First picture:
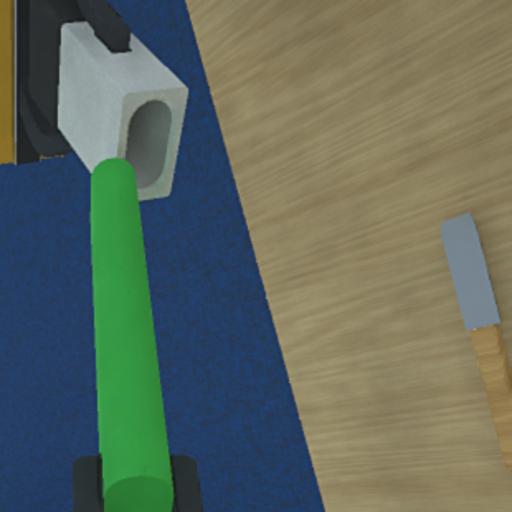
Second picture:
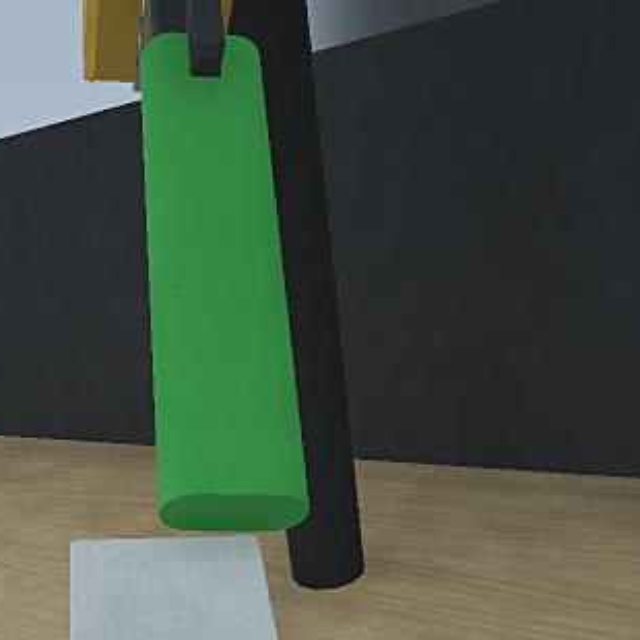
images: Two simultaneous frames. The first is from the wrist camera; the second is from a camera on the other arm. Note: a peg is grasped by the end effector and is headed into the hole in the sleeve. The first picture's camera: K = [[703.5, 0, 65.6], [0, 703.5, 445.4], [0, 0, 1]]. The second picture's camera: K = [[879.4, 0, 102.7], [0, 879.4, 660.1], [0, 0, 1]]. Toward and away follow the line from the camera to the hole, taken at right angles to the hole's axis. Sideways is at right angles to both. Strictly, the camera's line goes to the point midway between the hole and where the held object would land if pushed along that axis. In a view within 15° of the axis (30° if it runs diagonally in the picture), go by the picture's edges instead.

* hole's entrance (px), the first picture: (148, 148)
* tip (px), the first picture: (112, 200)
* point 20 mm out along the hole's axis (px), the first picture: (178, 183)
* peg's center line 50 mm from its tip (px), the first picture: (120, 309)
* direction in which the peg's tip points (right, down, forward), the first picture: [0.00, -0.77, 0.64]
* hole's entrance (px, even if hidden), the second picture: (162, 578)
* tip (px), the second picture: (233, 513)
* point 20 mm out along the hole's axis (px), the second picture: (155, 506)
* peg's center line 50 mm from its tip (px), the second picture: (216, 289)
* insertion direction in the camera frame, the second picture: [0.02, 0.77, -0.64]
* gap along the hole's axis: 3.9 mm
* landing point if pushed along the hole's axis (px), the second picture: (236, 528)
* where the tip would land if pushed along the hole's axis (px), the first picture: (107, 193)
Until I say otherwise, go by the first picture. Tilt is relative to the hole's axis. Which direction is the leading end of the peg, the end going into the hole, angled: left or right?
right
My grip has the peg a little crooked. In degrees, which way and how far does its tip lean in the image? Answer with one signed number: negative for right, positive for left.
-15°
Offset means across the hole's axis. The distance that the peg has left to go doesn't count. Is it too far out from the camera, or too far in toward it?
Too far out from the camera, 2.1 mm.
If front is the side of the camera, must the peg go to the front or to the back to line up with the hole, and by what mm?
To the front, 2.1 mm.
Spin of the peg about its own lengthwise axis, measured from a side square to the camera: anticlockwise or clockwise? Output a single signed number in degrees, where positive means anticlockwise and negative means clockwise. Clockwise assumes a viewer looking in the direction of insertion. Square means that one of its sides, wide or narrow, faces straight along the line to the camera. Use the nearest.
-6
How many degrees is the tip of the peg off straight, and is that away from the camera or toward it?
13°, away from the camera
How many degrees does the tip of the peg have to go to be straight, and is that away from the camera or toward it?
13°, toward the camera
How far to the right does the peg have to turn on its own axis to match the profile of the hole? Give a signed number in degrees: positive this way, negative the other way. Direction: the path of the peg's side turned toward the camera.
4
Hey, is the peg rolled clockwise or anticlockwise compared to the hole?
anticlockwise
